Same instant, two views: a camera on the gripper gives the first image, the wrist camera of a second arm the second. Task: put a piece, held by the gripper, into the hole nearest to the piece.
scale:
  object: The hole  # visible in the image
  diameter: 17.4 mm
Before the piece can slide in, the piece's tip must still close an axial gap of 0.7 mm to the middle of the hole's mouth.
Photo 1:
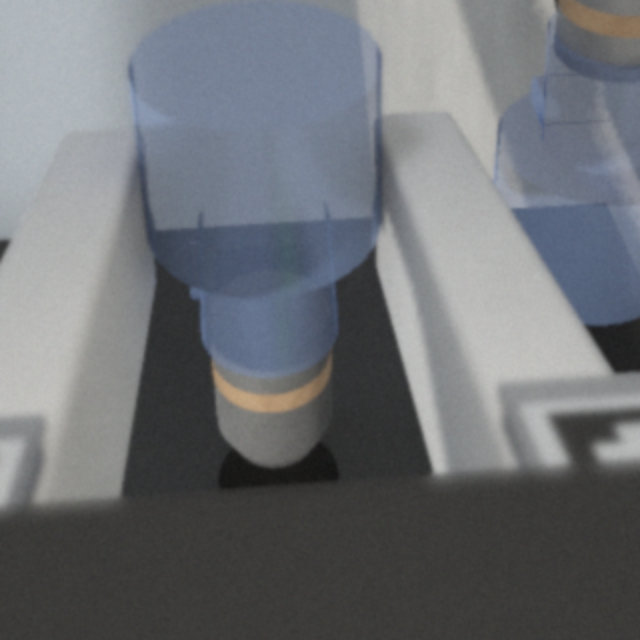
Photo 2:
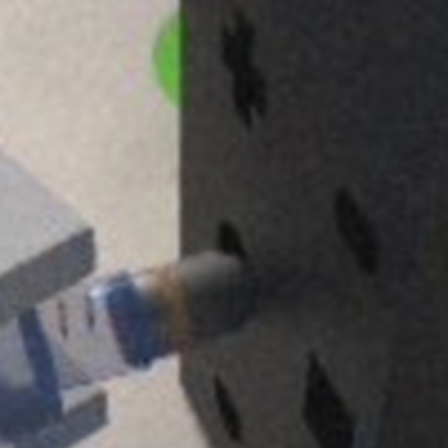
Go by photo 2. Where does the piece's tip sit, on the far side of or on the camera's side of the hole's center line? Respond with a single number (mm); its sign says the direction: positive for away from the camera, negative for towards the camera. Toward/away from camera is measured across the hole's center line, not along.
-5
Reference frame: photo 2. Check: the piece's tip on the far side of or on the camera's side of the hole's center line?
camera's side
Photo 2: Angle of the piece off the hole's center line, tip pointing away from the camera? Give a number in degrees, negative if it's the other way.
0.0
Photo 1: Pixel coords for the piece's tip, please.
(275, 436)
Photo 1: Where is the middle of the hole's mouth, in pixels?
(278, 476)
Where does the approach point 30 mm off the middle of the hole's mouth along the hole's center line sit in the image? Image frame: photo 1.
(270, 323)
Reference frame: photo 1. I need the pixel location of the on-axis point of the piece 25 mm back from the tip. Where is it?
(269, 311)
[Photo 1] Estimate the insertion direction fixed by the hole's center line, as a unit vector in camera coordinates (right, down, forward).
[0.01, 0.84, 0.54]
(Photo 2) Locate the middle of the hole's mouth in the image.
(234, 264)
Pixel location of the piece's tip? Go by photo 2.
(244, 288)
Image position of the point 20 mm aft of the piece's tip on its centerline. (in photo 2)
(145, 316)
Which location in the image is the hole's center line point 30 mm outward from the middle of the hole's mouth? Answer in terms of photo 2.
(87, 306)
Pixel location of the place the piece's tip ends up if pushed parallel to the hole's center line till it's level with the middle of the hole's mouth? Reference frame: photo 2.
(248, 287)
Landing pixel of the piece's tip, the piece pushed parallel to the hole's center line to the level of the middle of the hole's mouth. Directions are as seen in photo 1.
(276, 439)
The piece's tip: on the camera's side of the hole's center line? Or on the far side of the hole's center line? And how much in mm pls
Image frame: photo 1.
7 mm to the far side
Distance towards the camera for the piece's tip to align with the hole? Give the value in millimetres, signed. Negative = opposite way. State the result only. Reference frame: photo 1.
7
